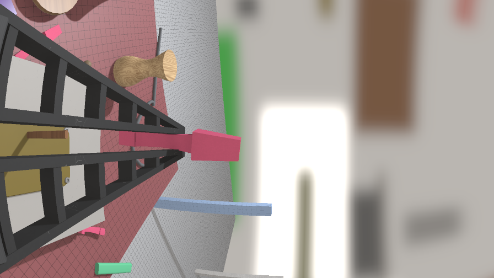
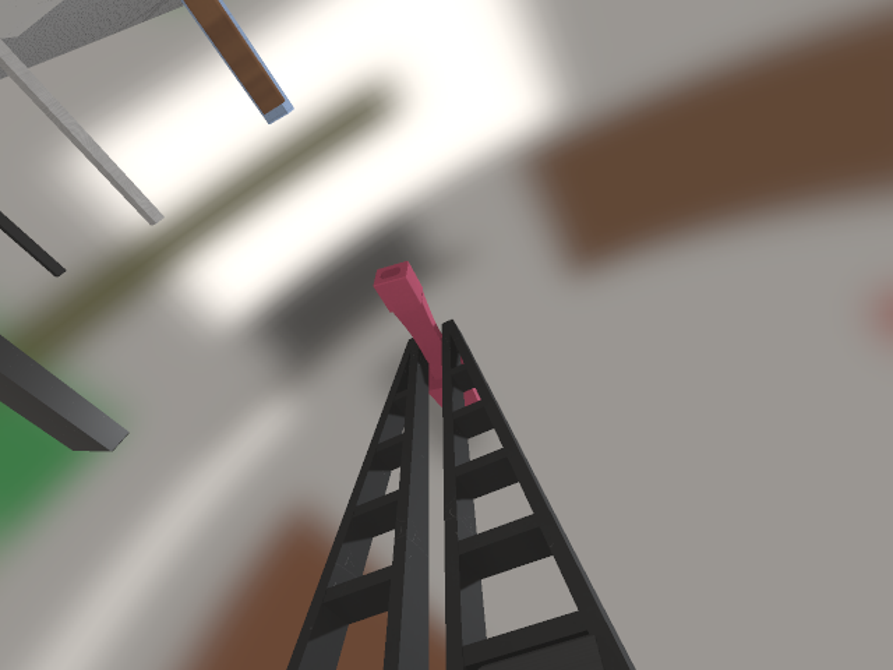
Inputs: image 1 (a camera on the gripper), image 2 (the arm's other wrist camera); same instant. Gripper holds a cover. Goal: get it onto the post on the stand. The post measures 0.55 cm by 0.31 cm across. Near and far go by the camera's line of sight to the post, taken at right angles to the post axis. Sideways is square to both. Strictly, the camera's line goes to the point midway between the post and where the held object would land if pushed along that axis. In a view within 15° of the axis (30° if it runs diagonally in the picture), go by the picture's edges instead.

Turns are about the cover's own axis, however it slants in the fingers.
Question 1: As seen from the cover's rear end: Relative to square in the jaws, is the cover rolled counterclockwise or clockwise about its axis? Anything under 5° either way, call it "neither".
counterclockwise
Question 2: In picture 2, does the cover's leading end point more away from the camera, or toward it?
toward
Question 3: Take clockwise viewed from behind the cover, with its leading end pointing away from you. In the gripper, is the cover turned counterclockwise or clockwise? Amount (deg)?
counterclockwise, 10°
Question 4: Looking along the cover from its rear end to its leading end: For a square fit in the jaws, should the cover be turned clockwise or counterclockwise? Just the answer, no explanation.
clockwise
